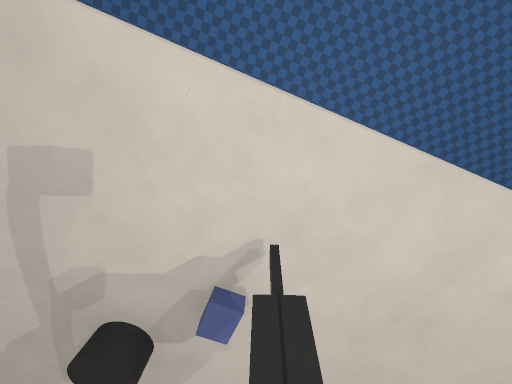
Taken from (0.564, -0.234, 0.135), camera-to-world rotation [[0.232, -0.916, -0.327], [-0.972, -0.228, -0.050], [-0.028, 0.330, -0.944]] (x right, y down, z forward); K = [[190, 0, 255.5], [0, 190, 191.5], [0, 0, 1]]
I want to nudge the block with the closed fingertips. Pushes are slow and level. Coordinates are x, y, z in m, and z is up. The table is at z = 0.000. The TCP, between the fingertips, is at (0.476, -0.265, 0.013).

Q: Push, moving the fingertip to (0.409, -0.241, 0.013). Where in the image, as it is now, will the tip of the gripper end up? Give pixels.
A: (227, 308)

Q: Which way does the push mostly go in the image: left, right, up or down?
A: down

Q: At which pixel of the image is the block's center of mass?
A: (220, 315)

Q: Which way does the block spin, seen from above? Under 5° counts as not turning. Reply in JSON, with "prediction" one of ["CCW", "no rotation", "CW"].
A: {"prediction": "no rotation"}
